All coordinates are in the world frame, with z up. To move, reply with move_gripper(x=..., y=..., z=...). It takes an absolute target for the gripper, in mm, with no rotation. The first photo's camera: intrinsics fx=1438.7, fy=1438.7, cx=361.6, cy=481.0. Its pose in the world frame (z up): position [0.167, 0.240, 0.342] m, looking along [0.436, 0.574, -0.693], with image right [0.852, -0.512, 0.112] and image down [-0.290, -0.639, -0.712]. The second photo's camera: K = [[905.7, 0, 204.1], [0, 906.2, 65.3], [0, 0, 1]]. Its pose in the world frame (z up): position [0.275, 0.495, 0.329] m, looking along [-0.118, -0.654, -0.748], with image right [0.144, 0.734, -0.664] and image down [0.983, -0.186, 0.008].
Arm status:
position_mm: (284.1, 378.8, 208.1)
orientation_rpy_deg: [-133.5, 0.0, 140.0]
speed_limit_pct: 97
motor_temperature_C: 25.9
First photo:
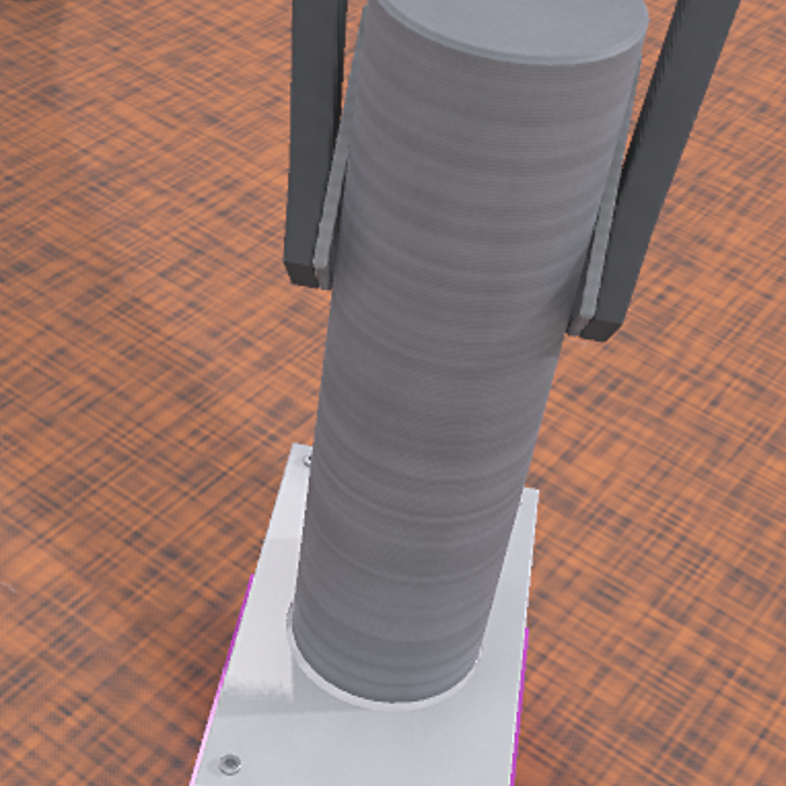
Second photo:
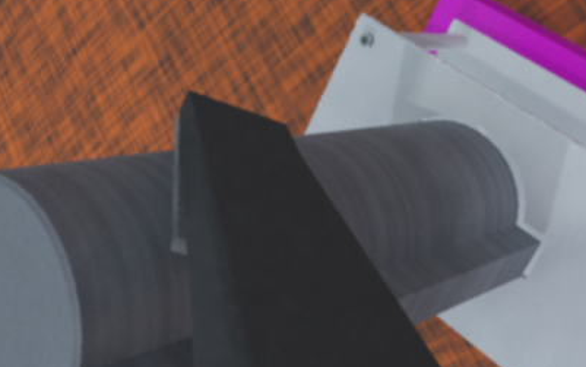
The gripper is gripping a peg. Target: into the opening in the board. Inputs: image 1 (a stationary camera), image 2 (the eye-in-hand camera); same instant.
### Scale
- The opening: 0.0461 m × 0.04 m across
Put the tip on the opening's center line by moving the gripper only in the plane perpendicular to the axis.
move_gripper(x=283.9, y=379.0, z=208.1)

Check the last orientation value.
[-133.5, 0.0, 140.0]
